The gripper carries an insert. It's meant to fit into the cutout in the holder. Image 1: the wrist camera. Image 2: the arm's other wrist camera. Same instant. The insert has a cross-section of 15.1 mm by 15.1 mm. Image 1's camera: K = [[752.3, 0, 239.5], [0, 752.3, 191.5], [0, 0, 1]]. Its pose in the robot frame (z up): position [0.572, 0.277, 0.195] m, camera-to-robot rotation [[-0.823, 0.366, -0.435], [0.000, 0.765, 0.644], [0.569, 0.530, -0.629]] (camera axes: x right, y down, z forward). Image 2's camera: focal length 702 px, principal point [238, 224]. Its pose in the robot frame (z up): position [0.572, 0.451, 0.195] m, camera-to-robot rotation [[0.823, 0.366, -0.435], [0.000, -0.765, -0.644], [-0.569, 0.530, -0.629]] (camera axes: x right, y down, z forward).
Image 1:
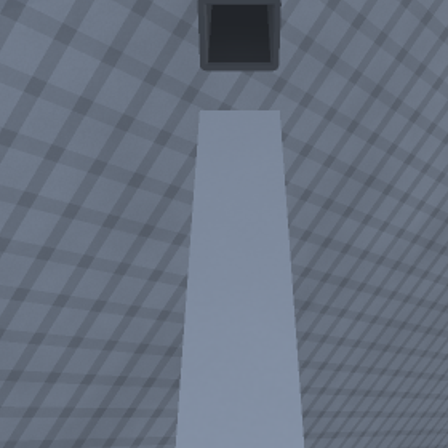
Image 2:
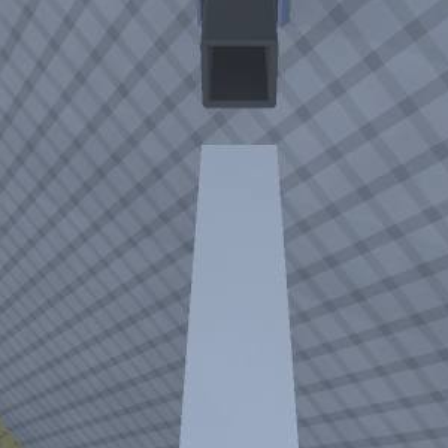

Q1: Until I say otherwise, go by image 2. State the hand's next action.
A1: It's lined up and straight, so slide it straight in.

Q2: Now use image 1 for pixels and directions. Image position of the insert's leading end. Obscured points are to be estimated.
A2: [239, 139]

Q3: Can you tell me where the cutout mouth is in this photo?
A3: [239, 35]

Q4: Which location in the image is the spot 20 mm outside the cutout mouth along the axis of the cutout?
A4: [239, 79]

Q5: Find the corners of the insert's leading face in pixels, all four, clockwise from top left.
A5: [205, 111], [274, 111], [272, 165], [207, 165]

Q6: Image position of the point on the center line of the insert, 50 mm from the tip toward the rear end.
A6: [239, 342]

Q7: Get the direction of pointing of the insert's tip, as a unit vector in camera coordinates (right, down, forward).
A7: [0.00, -0.64, 0.76]

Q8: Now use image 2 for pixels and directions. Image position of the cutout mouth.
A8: [239, 75]

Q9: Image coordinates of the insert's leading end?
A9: [239, 172]

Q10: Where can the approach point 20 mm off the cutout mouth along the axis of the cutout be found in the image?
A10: [239, 116]

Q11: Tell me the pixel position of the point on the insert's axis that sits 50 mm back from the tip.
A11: [239, 361]

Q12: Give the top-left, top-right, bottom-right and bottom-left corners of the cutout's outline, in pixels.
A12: [208, 47], [270, 47], [268, 101], [210, 101]

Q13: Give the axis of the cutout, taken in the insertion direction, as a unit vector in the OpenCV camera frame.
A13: [0.00, -0.64, 0.76]

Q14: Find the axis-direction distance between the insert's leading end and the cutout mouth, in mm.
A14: 42 mm

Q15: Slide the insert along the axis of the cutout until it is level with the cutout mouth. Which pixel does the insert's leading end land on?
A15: [239, 75]

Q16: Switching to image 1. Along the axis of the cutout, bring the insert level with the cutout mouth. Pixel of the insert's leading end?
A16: [239, 35]

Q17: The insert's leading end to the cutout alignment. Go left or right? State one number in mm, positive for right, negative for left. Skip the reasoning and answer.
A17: 0
